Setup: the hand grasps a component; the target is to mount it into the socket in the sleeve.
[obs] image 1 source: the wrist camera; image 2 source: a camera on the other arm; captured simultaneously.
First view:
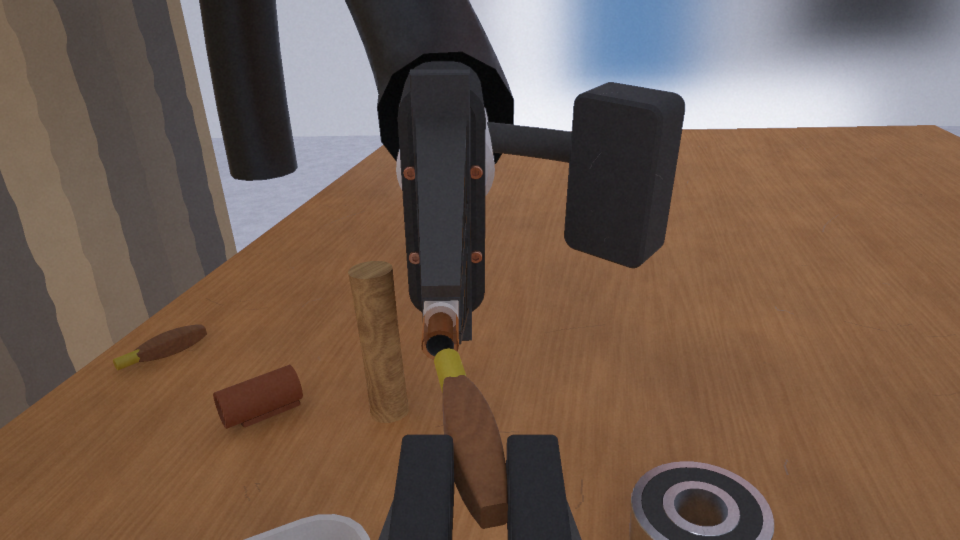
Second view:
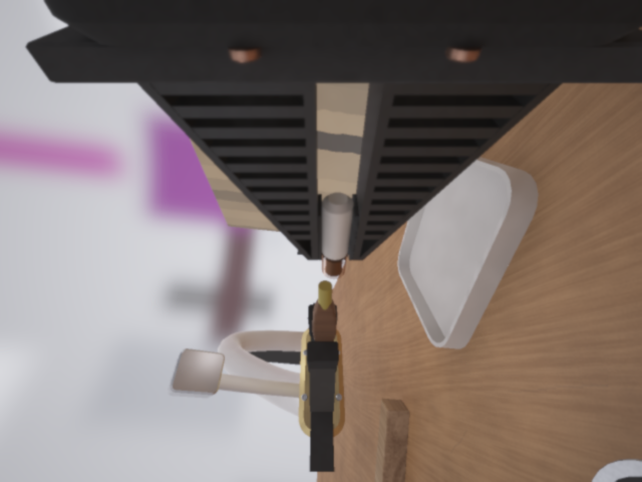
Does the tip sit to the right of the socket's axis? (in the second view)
no

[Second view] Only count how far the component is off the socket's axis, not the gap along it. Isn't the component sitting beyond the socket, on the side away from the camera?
No

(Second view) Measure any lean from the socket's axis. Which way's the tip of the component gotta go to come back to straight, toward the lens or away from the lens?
Toward

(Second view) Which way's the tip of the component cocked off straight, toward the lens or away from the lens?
Away
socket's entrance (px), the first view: (440, 346)
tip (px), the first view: (446, 358)
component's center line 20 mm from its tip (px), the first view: (463, 413)
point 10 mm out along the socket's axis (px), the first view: (439, 370)
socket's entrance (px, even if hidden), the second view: (333, 269)
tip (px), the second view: (325, 285)
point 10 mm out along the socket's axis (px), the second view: (332, 281)
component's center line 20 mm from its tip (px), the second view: (324, 312)
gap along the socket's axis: 10 mm
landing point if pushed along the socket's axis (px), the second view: (325, 273)
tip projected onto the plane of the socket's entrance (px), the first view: (447, 335)
